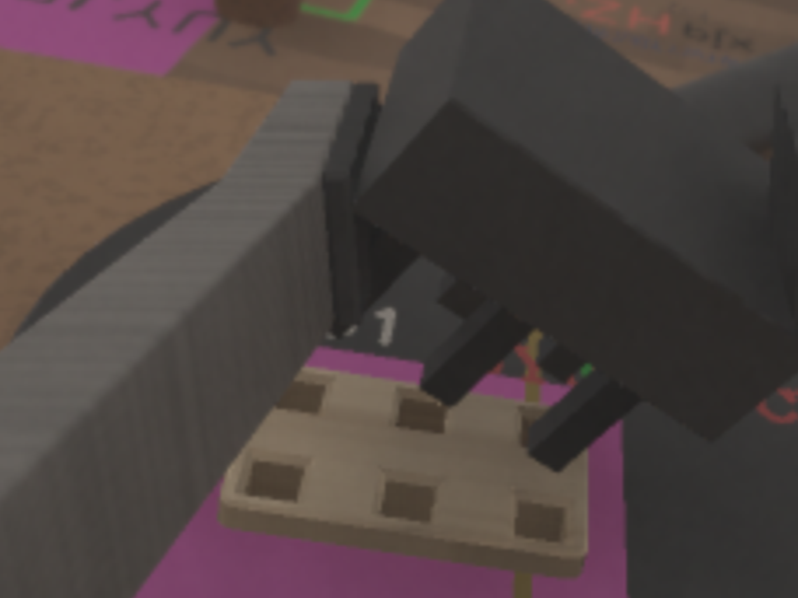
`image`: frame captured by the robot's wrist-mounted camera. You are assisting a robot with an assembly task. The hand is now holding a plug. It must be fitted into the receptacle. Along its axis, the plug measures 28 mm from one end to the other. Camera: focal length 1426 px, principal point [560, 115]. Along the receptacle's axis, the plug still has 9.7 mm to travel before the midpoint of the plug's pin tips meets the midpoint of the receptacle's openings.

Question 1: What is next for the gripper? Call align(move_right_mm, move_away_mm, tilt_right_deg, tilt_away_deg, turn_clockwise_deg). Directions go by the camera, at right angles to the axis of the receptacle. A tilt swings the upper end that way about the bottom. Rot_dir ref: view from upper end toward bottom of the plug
align(-0.8, -4.4, -28, 5, 0)

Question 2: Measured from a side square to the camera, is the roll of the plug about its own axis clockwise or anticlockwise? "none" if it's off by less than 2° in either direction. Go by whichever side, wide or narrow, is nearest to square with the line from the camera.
Anticlockwise

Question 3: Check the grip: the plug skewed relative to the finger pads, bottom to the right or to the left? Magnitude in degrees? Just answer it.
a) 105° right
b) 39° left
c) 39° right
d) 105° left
b

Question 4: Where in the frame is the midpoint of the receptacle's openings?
[416, 451]

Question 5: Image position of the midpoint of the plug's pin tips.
[445, 340]

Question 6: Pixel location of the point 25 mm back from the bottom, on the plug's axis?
[618, 170]

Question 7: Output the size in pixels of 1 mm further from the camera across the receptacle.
7.2

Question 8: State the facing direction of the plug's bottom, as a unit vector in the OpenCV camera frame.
[-0.62, 0.65, 0.44]

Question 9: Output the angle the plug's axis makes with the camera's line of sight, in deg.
54°

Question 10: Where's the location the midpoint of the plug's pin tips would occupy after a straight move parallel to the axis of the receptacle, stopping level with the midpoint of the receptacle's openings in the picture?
[430, 422]

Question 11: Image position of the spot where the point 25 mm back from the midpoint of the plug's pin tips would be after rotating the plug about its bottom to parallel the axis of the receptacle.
[489, 103]
